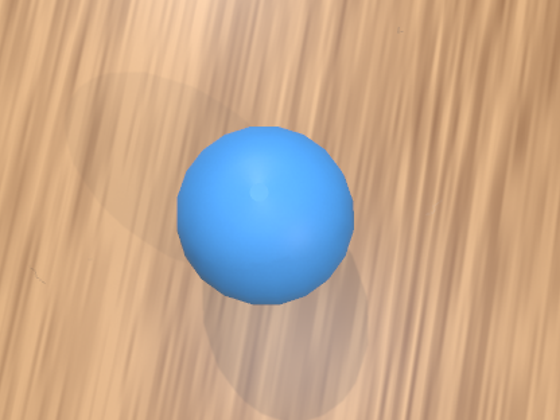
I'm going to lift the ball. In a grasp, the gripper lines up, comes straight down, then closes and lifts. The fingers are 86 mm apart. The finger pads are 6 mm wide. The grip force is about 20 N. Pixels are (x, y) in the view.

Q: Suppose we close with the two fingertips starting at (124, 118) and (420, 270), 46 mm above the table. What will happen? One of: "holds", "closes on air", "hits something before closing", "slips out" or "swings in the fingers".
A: slips out
